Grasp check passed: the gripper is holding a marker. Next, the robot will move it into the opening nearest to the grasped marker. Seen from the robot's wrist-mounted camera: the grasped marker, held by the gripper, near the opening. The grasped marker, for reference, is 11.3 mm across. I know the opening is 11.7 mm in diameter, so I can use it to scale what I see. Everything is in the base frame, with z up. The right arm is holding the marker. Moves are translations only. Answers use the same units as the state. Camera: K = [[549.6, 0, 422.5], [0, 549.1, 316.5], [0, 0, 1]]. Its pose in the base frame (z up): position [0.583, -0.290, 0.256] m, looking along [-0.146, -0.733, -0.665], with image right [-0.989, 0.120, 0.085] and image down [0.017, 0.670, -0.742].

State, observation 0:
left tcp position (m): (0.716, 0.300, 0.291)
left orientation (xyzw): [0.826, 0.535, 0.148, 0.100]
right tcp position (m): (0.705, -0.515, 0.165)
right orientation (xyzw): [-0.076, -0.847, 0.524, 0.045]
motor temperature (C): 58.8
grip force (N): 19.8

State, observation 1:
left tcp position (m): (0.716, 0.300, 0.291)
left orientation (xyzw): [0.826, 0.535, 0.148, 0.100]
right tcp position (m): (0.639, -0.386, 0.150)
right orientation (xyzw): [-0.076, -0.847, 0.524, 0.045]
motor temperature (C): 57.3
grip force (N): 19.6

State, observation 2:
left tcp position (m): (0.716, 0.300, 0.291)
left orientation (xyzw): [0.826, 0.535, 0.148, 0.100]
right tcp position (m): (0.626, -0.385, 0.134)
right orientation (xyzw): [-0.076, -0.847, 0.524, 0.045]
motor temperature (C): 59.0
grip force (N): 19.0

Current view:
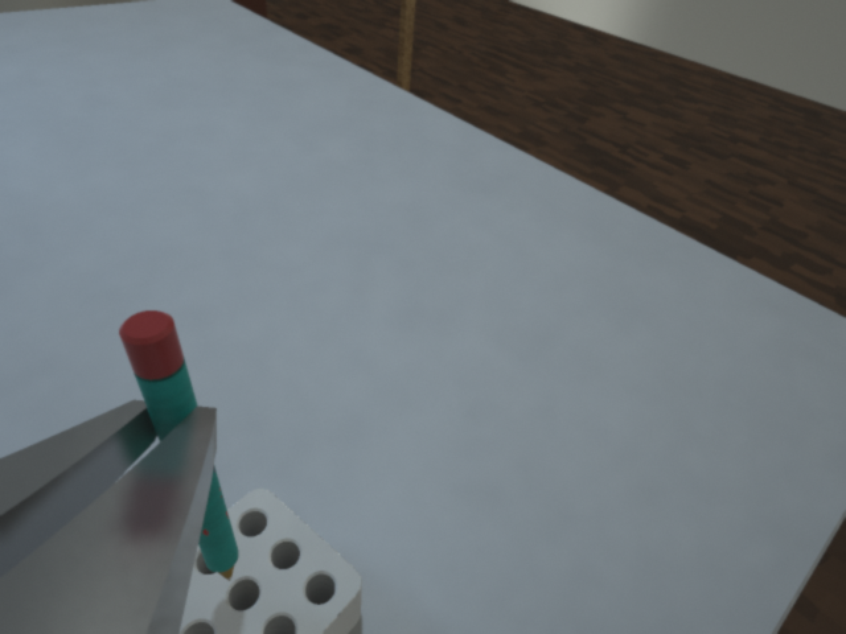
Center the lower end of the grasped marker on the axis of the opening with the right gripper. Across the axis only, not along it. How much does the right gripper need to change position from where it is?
(-0.004, 0.002, 0.000)
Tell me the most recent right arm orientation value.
[-0.076, -0.847, 0.524, 0.045]
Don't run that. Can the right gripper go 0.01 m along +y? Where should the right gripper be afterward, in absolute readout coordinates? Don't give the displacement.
(0.626, -0.375, 0.134)
